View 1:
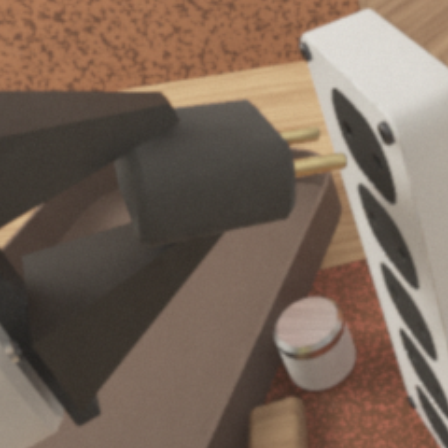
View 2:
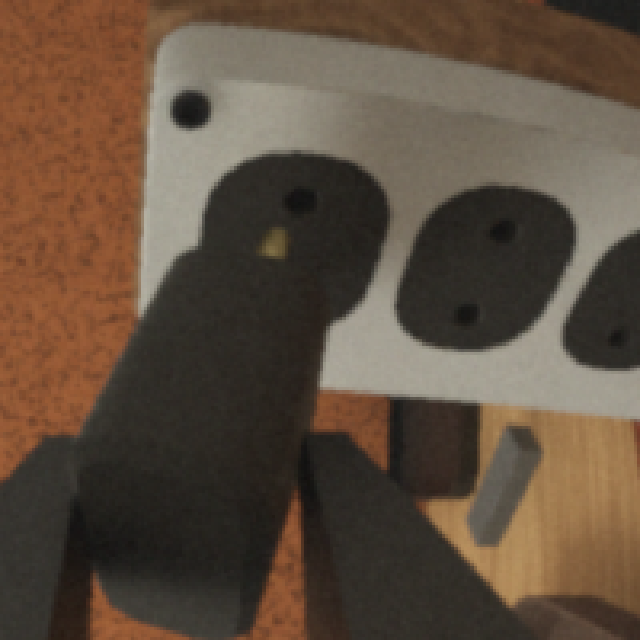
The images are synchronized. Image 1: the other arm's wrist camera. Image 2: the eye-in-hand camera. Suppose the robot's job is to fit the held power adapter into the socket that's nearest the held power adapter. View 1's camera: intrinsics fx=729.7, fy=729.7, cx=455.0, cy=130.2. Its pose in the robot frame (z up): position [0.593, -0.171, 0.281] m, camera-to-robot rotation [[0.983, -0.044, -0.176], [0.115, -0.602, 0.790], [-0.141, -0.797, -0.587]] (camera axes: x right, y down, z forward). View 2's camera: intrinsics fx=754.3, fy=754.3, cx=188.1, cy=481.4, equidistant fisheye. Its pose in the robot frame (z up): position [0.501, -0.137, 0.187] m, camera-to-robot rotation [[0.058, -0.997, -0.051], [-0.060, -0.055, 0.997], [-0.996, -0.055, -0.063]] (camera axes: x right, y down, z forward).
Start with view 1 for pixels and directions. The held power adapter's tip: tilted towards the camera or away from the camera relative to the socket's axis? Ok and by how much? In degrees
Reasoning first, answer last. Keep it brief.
If it were straight, the held power adapter would be seen about 79° from end-on
It's seen about 70° from end-on
Its back end leans 79 - 70 = 9° towards the camera, so its tip points away from the camera
Answer: 9 degrees away
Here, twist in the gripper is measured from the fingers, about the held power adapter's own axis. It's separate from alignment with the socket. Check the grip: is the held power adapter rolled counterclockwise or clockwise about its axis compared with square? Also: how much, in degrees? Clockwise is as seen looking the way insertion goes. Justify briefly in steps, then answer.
Across its tip, its midline runs from (330, 153) to (331, 139)
Square in the fingers, that would run from (331, 153) to (331, 139)
So it's rolled about 0°
Answer: 0 degrees
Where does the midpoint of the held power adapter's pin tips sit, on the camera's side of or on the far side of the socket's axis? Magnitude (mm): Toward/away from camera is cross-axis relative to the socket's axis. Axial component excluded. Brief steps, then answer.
View 1: tip at (331, 146), socket at (362, 146)
View 2: tip at (274, 288), socket at (291, 250)
Let g be the gap along the axis, d the offset away from view 1's camera, and s the offset downward in view 1
s ≈ -3.5 mm
In view 1 it looks 7.6 mm out along the axis: 0.97 g + 0.23 d = 7.6
In view 2 it looks 5.4 mm out along the axis: 0.62 g + 0.74 d - 0.26 s = 5.4
Solving: g = 8.0 mm, d = -0.6 mm
Answer: 0.6 mm to the camera's side
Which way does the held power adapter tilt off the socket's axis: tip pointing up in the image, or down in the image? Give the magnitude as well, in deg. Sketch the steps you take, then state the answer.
Tip at (331, 146)
50 mm back along its center line: (128, 177)
If it were straight, that would be at (145, 230)
The difference has a component of 53.5 px up in the image
At about 4.21 px/mm, that's 53.5 / 4.21 = 12.7 mm
Its back end leans asin(12.7 / 50) = 15° that way, so its tip points down in the image
Answer: 15 degrees down
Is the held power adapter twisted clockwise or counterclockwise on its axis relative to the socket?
counterclockwise
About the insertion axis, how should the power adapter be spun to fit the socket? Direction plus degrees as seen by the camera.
CW 6°
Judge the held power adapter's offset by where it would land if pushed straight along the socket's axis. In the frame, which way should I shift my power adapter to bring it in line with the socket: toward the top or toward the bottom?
bottom
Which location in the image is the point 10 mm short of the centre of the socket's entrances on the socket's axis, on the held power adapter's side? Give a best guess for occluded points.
(329, 161)
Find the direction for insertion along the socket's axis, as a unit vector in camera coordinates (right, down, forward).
[0.85, -0.40, 0.35]
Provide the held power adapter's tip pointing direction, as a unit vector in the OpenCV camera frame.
[0.86, -0.14, 0.50]
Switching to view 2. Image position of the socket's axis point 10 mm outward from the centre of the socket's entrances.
(297, 290)
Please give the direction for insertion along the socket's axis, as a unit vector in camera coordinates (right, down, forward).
[0.01, -0.82, 0.57]
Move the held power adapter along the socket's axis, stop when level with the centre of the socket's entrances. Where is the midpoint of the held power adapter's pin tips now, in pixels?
(270, 257)
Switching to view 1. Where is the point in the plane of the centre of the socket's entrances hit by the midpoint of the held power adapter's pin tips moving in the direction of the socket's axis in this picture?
(357, 134)
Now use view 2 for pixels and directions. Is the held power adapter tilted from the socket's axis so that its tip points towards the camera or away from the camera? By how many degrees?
4 degrees away
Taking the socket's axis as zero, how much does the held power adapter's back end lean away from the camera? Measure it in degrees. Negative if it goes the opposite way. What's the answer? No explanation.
-4
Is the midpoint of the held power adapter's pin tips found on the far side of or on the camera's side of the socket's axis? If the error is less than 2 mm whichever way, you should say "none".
none
